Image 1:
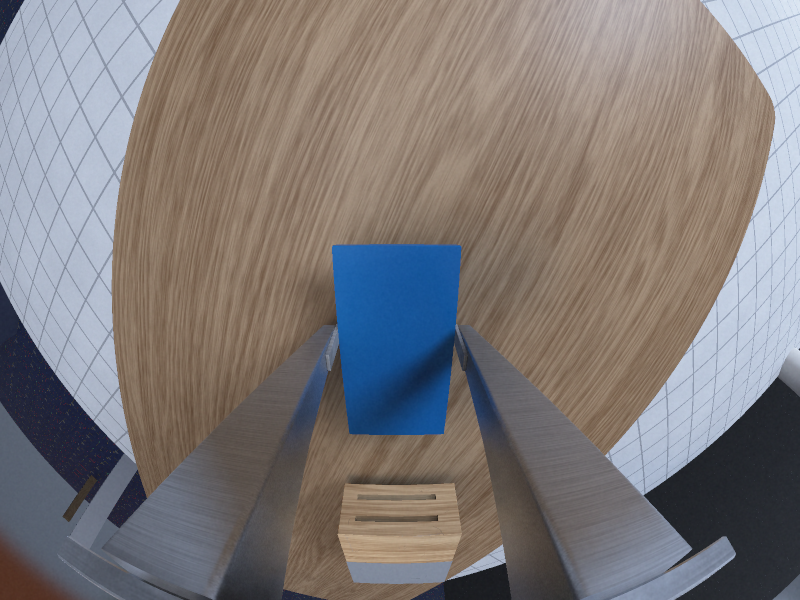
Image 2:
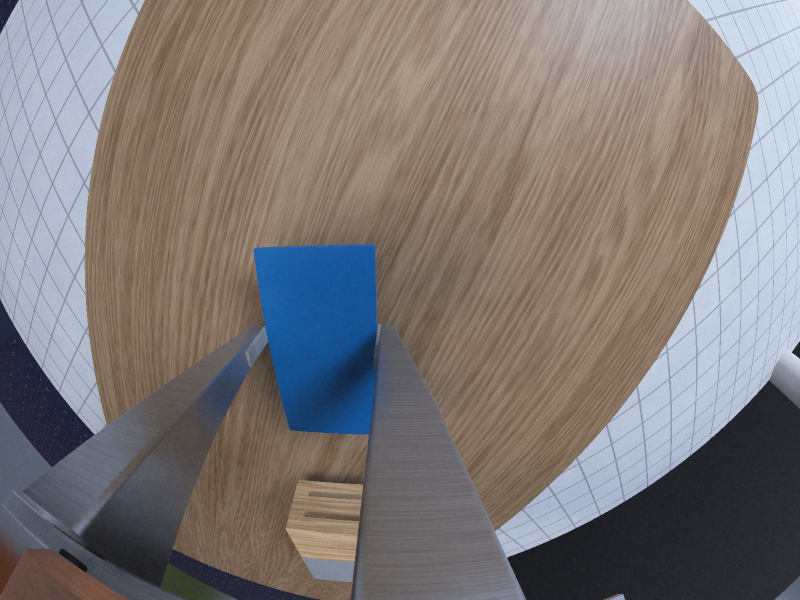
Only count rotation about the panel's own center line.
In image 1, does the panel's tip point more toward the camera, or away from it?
away
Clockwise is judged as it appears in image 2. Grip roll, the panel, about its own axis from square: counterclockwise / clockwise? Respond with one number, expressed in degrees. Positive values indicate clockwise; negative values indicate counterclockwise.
0
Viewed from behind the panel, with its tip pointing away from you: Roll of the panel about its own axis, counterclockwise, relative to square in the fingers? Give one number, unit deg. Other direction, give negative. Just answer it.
0
